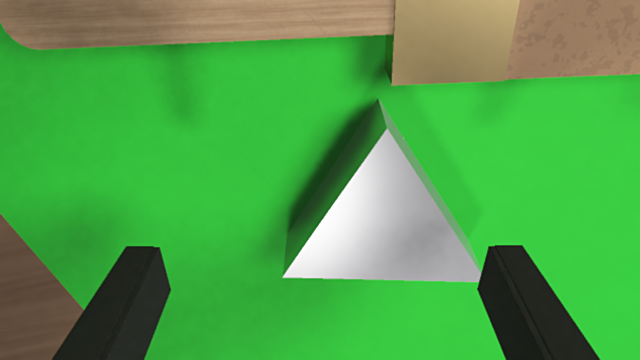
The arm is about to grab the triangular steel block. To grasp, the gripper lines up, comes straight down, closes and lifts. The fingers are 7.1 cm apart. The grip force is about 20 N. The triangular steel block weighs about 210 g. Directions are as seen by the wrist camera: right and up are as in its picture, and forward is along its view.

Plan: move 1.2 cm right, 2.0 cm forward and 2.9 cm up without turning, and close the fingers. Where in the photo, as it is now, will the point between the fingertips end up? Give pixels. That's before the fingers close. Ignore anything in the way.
(366, 145)

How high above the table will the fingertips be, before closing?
0.6 cm

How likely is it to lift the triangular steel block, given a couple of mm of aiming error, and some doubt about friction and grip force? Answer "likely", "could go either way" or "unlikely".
could go either way

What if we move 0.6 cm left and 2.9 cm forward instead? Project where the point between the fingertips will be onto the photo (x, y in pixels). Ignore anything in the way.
(303, 248)

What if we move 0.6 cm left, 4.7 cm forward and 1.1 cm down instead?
(305, 272)

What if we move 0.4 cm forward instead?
(323, 264)

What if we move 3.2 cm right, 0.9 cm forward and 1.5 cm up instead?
(453, 201)
